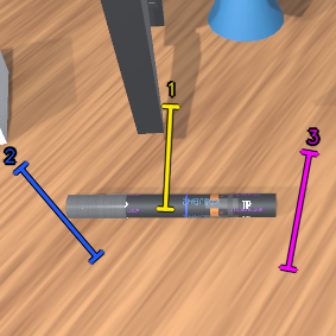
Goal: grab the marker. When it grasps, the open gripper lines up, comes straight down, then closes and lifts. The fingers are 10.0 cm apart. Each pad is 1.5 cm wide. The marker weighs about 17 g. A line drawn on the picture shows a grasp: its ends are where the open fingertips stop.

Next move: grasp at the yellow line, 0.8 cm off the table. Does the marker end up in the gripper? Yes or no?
No
